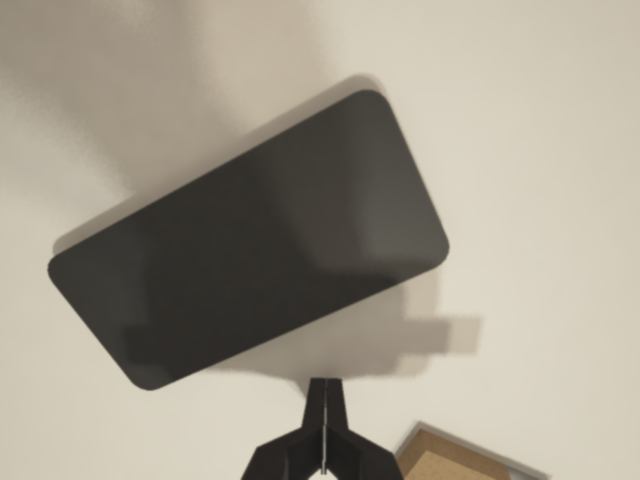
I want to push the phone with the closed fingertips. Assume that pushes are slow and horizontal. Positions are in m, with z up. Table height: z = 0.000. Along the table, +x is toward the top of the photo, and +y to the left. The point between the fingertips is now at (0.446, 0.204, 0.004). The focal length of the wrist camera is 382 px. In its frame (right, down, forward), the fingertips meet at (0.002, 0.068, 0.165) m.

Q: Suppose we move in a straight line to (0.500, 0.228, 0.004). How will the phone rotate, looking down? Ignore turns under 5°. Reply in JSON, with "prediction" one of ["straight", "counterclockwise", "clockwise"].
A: {"prediction": "straight"}
